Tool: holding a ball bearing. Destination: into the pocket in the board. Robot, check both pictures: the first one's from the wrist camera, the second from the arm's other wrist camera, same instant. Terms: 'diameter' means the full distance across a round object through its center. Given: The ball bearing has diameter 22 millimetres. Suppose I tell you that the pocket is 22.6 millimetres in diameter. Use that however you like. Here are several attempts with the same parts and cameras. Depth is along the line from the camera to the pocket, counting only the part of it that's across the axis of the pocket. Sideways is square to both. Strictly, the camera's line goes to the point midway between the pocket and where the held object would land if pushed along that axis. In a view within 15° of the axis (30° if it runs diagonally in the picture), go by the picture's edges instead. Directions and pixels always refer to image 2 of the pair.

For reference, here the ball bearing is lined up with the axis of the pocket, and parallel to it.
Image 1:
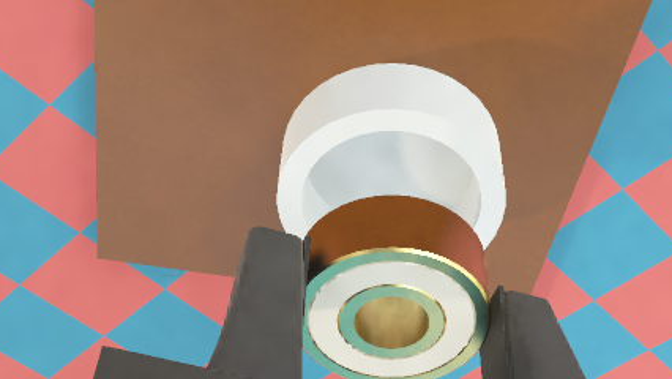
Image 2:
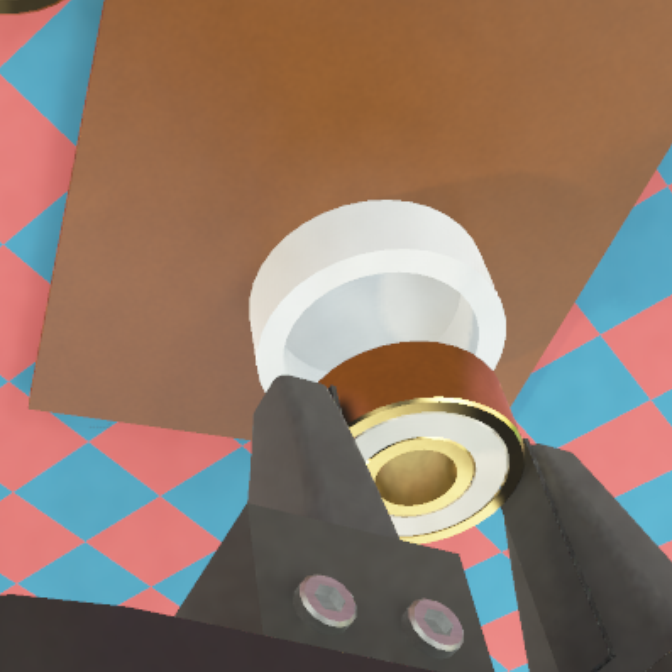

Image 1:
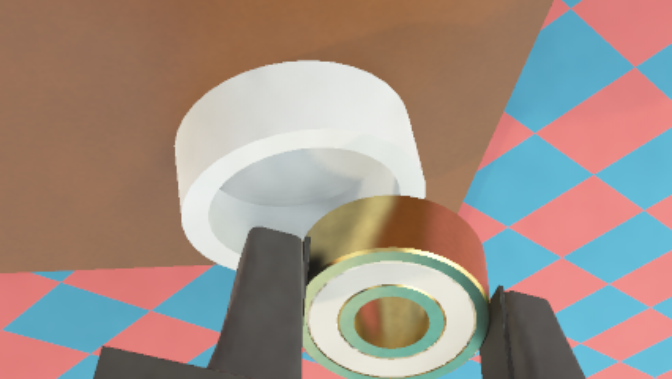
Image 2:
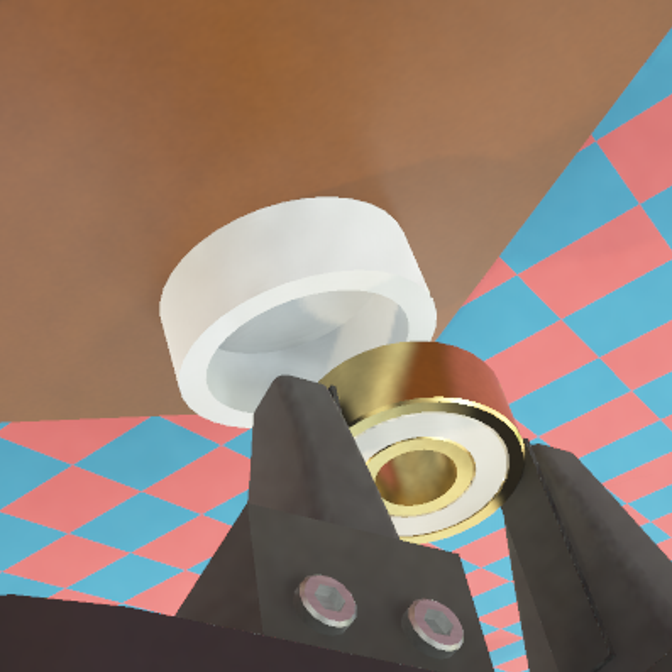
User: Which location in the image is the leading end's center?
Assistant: [399, 419]
